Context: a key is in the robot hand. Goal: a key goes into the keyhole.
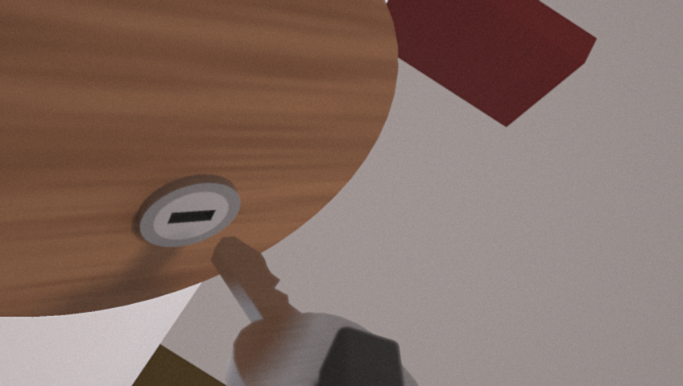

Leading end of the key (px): x=226, y=242
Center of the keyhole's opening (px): x=191, y=216
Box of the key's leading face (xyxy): [218, 236, 234, 249]
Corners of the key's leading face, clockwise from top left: x=222, y=236, x=234, y=236, x=230, y=249, x=218, y=249
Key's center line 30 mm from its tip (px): x=313, y=365
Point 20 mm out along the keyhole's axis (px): x=226, y=309
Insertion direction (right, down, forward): [-0.42, -0.76, 0.50]
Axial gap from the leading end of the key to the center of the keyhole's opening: 9.5 mm
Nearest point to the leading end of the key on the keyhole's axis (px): x=207, y=258
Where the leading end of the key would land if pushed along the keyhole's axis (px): x=209, y=201
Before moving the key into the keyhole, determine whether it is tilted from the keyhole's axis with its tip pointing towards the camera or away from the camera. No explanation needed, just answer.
Away
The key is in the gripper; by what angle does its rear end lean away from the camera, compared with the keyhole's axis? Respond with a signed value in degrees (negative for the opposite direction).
-16
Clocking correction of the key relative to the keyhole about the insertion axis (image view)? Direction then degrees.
CCW 5 deg
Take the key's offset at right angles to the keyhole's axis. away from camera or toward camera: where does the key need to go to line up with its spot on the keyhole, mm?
away from camera, 2.6 mm
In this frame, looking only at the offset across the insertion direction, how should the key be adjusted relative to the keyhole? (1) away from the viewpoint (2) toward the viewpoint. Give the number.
1
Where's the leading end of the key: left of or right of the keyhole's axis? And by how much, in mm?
Right, 4.0 mm
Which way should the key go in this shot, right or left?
It should go left.
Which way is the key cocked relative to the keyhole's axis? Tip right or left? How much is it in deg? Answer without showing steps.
Left, 9°
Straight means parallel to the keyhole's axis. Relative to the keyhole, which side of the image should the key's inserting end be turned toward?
Right
